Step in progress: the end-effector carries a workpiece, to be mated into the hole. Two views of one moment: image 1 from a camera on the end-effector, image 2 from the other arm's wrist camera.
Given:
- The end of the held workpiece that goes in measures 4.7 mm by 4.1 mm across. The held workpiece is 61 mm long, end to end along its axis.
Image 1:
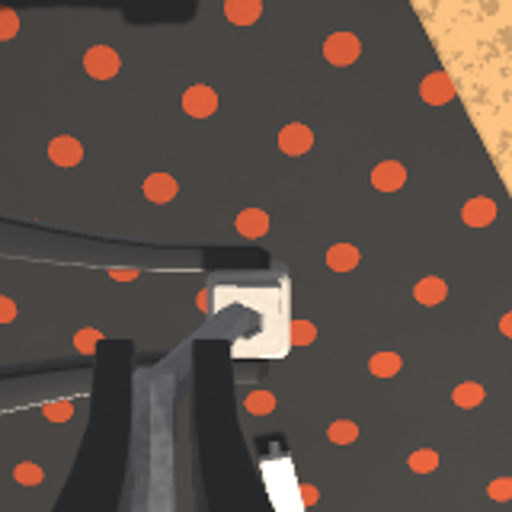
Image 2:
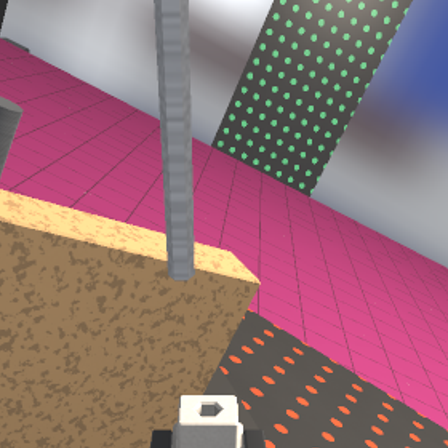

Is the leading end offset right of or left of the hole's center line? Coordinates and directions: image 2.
left

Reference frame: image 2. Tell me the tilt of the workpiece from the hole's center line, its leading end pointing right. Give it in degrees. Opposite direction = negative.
+1

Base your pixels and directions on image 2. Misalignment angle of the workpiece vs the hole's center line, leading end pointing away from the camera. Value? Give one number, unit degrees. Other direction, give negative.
+5

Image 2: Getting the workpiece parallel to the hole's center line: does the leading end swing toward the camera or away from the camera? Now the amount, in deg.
toward, 5 degrees

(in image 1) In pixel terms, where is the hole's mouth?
[246, 321]

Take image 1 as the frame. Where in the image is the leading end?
[235, 317]

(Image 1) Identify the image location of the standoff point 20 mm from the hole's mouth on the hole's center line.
[241, 340]

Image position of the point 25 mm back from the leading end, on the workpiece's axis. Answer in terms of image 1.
[208, 343]

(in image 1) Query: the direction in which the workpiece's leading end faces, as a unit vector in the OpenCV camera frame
[0.20, -0.15, 0.97]

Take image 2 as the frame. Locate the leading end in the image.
[181, 276]

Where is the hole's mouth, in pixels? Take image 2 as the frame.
[208, 408]

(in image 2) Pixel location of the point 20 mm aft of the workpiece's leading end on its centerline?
[177, 157]

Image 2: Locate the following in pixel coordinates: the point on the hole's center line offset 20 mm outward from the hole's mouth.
[208, 315]

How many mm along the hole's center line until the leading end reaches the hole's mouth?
27.8 mm

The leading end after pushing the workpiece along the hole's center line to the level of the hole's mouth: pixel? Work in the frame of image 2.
[184, 410]

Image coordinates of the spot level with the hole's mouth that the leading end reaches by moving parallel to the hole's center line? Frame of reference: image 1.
[242, 292]

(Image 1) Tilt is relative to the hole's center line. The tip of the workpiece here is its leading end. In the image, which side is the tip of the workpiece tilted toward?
Right

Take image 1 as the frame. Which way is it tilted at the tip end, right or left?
right

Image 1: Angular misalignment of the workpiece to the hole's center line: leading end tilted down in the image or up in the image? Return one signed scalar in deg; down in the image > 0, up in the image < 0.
0
